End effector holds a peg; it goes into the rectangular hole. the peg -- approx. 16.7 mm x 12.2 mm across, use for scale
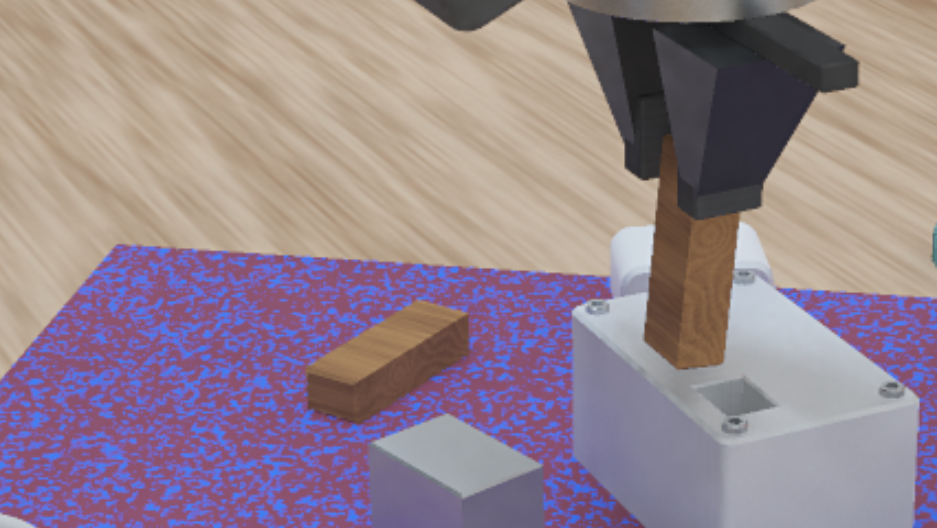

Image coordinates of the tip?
(682, 355)
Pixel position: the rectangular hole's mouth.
(735, 395)
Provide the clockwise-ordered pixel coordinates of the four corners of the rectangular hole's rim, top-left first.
(694, 386), (742, 375), (778, 405), (729, 416)
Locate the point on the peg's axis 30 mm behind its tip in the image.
(695, 232)
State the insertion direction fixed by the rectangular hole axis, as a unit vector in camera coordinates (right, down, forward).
[0.01, 0.92, 0.39]
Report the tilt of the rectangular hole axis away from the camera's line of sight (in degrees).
63.7 deg
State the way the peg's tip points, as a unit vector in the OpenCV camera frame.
[-0.08, 0.93, 0.36]
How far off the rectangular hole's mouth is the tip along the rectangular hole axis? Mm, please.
6.6 mm
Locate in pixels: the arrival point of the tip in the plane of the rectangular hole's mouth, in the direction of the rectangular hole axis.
(682, 381)
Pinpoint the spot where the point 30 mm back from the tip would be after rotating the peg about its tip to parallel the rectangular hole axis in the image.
(683, 234)
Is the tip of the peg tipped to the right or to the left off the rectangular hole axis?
Left
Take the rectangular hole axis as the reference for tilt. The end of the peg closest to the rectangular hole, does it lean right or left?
It leans left.
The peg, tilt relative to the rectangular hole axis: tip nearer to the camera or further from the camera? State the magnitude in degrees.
Nearer, 2.6 deg
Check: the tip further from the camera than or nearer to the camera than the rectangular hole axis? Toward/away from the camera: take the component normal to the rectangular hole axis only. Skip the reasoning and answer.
Further
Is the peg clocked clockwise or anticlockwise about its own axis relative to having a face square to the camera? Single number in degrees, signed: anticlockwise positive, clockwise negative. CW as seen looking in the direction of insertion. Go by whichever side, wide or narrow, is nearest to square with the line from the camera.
29.8
